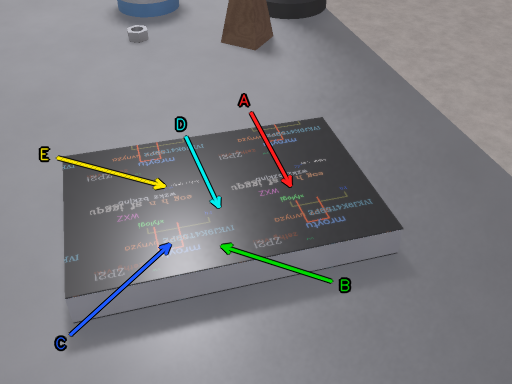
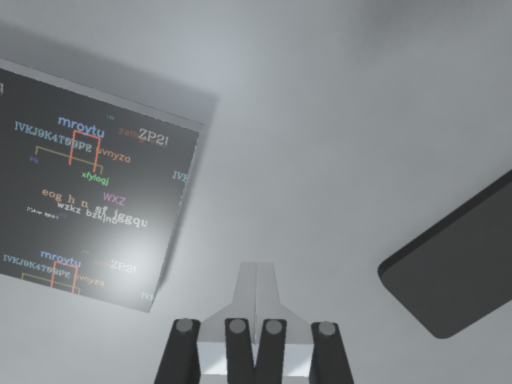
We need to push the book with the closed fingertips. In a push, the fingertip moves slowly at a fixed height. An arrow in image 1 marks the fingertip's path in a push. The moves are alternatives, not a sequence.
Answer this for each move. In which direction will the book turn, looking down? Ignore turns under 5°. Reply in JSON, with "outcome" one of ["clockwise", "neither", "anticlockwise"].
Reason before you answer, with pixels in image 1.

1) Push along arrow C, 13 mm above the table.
Center of mass: (220, 201)
Path: (70, 334) to (169, 245)
The line of the push goes through the center of mass.
The fingertip meets that side 49° from head-on, so it slides along it, and the force ends up left of the center of mass.
That turns it clockwise.
Answer: {"outcome": "clockwise"}

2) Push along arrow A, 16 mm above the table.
Center of mass: (220, 201)
Path: (251, 113) to (290, 185)
Looking along the push, its line passes 45 mm left of the center of mass.
Pushing on the left turns it clockwise.
Answer: {"outcome": "clockwise"}
